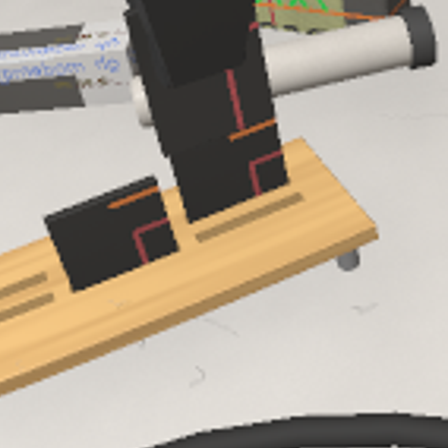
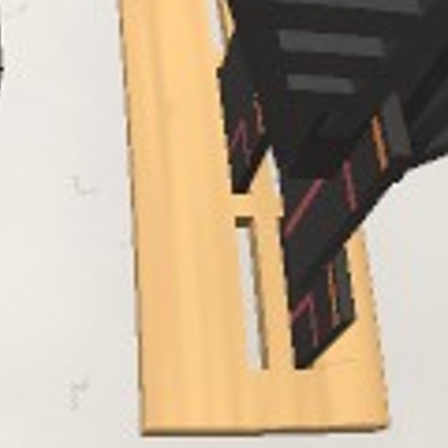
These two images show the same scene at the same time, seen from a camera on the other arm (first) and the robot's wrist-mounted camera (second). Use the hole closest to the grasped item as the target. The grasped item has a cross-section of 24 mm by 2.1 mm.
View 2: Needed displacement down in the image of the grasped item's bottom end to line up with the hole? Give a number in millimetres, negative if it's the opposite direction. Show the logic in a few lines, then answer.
Leading end at [288, 202], hole at [252, 289]
Gap along the axis ≈ 23.8 mm
Pushed straight in, it lands at [244, 276]
Its miss has a component of 13.9 px up in the image
Scale that way ≈ 6.13 px/mm
Offset = 13.9 / 6.13 = 2.3 mm
So: 2.3
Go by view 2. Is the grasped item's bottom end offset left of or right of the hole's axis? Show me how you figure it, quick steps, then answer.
Leading end at [288, 202], hole at [252, 289]
Gap along the axis ≈ 23.8 mm
Pushed straight in, it lands at [244, 276]
Its miss has a component of 6.3 px left
Scale that way ≈ 6.26 px/mm
Offset = 6.3 / 6.26 = 1.0 mm
So: left
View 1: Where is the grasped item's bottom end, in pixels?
[219, 134]
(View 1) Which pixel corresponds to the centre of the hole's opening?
[250, 217]
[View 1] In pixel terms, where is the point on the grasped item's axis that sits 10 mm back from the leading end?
[209, 93]
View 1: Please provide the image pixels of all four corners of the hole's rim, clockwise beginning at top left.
[193, 234], [299, 191], [305, 199], [198, 243]
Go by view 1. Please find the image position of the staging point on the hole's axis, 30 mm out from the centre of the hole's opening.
[221, 102]
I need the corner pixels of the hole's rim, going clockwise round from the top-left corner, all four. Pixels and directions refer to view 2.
[234, 215], [254, 216], [269, 369], [248, 369]
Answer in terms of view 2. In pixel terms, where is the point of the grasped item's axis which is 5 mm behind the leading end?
[300, 183]
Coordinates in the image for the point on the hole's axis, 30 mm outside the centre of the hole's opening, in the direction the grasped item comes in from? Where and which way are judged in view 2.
[313, 195]
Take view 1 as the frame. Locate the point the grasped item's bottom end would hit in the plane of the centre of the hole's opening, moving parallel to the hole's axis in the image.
[242, 223]
